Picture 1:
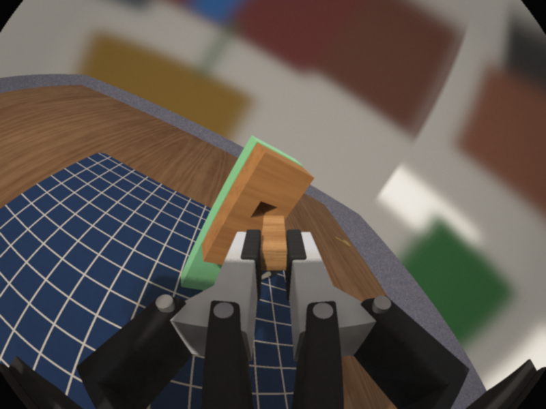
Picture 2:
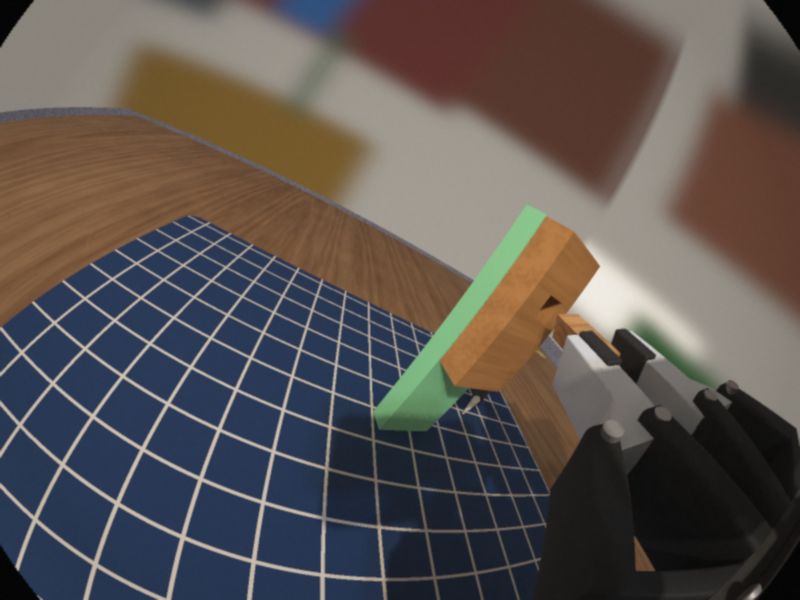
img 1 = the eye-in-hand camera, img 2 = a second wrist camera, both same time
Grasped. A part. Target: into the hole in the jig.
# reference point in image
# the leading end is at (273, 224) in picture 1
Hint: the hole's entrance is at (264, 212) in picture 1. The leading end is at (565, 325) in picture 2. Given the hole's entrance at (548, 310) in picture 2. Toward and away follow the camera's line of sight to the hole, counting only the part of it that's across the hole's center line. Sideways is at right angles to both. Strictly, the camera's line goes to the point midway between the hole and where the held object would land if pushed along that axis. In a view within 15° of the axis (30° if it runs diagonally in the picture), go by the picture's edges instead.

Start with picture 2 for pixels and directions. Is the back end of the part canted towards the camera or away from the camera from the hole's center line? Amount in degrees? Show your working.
Leading end at (565, 325)
10 mm back along its center line: (577, 338)
If it were straight, that would be at (581, 341)
The difference has a component of 3.6 px towards the camera
At about 0.96 px/mm, that's 3.6 / 0.96 = 3.8 mm
Its back end leans asin(3.8 / 10) = 22° that way, so its leading end points away from the camera
Answer: towards, 22°
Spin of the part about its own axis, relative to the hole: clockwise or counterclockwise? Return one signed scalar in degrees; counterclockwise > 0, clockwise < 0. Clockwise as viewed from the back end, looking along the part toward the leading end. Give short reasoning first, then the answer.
Across its leading end, its midline runs from (562, 336) to (568, 314)
Matched to the hole, that would run from (557, 335) to (572, 315)
So it's rolled about 31° counterclockwise
Answer: 31
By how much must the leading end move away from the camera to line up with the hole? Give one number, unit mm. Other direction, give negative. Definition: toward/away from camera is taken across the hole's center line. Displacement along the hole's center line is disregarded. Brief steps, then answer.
Picture 2: leading end at (565, 325), hole at (548, 310)
Picture 1: leading end at (273, 224), hole at (264, 212)
Let g be the gap along the axis, d the offset away from picture 2's camera, and s the offset downward in picture 2
s ≈ -0.2 mm
In picture 2 it looks 9.2 mm out along the axis: 0.87 g + 0.5 d = 9.2
In picture 1 it looks 1.7 mm across the axis (right is positive): 0.54 d - 0.84 s = 1.7
Solving: g = 8.9 mm, d = 2.8 mm
Answer: -2.8
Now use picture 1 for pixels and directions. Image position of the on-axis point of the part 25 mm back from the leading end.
(273, 254)
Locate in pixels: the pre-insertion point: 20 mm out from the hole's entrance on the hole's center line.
(276, 237)
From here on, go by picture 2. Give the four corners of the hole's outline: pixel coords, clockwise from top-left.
(550, 295), (561, 303), (545, 324), (533, 317)
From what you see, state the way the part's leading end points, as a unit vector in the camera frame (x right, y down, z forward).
[0.01, -0.38, 0.92]
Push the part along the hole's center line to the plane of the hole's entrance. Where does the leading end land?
(551, 312)
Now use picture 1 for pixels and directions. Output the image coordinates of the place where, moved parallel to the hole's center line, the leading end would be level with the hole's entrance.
(268, 214)
